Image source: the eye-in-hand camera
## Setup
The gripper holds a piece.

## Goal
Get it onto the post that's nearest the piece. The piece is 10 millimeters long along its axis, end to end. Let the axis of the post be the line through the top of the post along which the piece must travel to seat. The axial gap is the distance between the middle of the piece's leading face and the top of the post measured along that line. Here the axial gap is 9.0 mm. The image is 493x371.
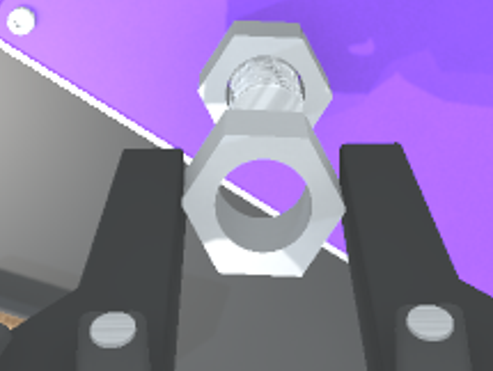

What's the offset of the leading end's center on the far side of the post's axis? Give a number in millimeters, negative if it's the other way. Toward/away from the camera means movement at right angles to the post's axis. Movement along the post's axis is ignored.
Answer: +4.6

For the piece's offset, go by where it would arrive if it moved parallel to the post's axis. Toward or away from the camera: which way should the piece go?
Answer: Toward the camera

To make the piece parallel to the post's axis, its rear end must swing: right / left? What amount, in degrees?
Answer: 0.1° left
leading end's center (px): (261, 174)
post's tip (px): (267, 120)
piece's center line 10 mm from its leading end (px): (263, 205)
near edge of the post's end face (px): (265, 84)
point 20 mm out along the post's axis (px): (272, 174)
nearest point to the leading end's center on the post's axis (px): (269, 143)
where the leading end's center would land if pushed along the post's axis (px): (260, 150)
